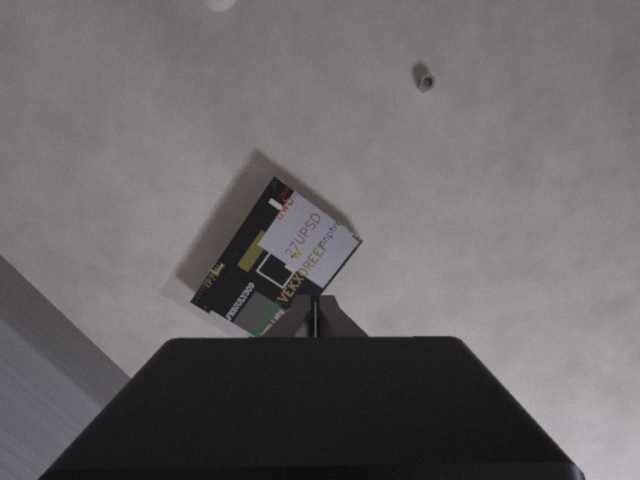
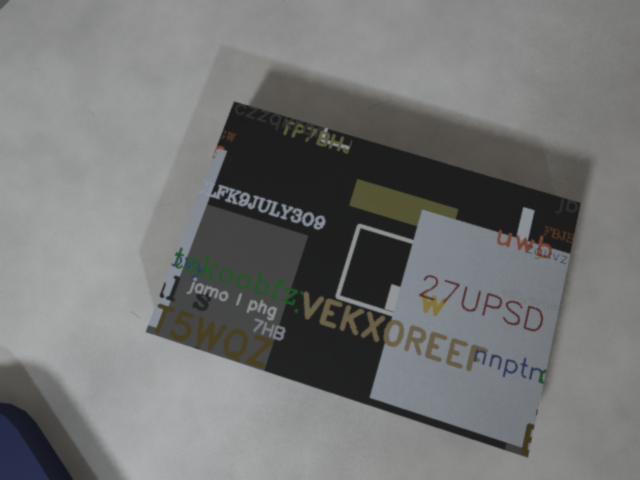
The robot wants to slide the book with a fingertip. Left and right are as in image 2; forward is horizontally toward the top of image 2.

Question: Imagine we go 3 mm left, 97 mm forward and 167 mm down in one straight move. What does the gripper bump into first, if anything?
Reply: The book
